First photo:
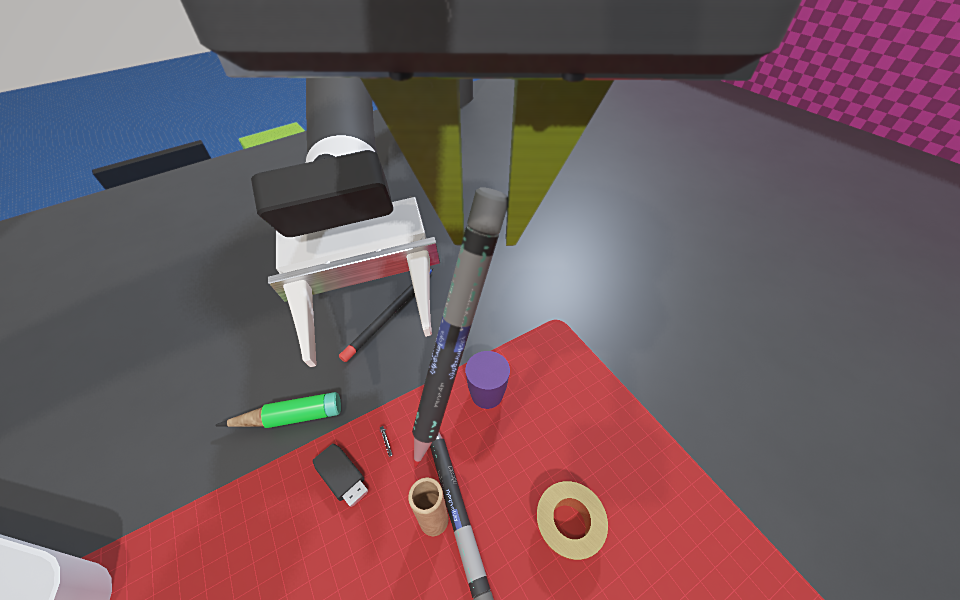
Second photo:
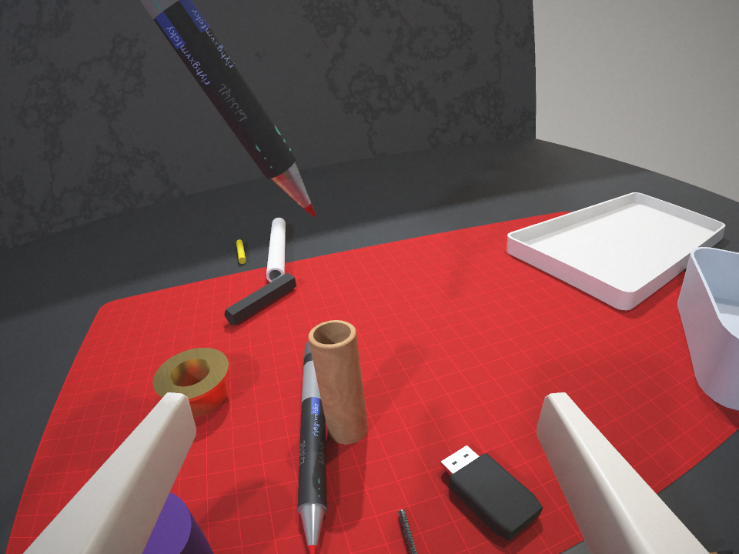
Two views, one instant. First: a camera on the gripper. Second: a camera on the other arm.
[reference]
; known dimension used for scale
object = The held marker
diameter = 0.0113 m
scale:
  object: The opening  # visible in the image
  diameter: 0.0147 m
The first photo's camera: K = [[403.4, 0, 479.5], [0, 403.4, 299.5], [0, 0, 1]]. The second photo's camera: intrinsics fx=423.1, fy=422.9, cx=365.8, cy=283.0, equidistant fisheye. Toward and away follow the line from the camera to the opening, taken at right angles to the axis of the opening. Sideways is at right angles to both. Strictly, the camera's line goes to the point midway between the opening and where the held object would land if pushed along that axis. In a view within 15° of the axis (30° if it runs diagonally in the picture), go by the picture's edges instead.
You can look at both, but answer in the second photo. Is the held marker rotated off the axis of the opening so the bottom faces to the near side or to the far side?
Far side
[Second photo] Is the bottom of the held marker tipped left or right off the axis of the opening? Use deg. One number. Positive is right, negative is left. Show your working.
Bottom at (314,215)
50 mm back along its center line: (229,93)
If it were straight, that would be at (295,65)
The difference has a component of 65.7 px left
At about 3.38 px/mm, that's 65.7 / 3.38 = 19.4 mm
Its top leans asin(19.4 / 50) = 23° that way, so its bottom points right
Answer: 23
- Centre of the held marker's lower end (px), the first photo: (415,466)
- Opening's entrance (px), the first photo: (425,495)
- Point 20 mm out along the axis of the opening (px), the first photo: (421,483)
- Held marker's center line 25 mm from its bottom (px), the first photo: (426,427)
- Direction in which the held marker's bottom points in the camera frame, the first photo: [-0.26, 0.86, 0.44]
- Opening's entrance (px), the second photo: (332,333)
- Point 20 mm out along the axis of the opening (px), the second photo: (324,287)
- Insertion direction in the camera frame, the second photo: [0.09, 0.88, 0.48]
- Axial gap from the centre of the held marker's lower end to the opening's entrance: 47.4 mm
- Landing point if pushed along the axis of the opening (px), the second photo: (331,331)
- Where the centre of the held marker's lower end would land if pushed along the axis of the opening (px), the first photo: (425,496)
